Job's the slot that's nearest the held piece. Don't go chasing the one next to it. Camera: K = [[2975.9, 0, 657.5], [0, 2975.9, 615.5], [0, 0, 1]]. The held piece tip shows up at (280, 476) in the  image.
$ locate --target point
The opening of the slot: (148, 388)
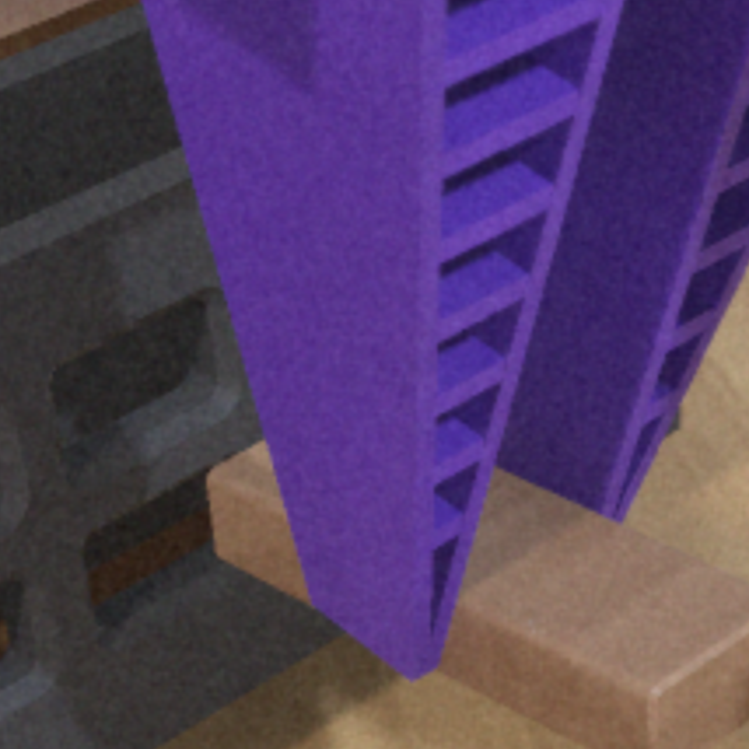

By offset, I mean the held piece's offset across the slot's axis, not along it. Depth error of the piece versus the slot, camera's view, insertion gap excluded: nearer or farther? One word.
farther
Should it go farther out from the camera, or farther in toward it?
Farther in toward the camera, 4.5 mm.
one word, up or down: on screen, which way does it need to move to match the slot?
up
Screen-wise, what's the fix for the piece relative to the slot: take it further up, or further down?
Take it further up on the screen.
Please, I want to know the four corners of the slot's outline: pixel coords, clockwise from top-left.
(59, 376), (216, 297), (231, 398), (78, 479)
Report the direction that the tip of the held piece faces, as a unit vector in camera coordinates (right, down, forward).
[-0.75, -0.36, 0.56]
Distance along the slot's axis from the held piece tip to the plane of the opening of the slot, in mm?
19.3 mm
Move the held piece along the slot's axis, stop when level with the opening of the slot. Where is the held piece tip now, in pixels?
(164, 422)
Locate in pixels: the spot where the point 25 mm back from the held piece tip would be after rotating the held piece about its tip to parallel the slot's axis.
(443, 550)
